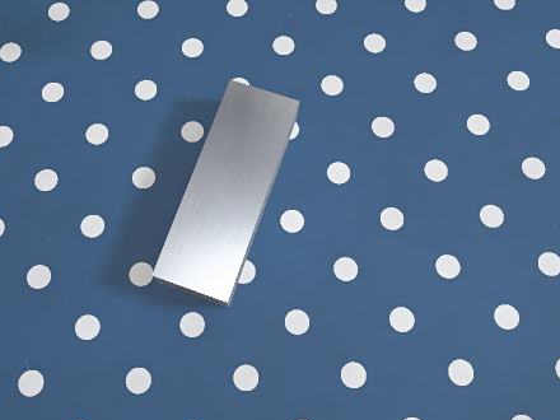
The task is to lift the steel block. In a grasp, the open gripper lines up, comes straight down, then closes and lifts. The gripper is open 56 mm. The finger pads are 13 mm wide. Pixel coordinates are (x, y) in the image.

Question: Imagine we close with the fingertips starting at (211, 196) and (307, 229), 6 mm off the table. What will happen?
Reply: A finger hits the steel block on the way in.
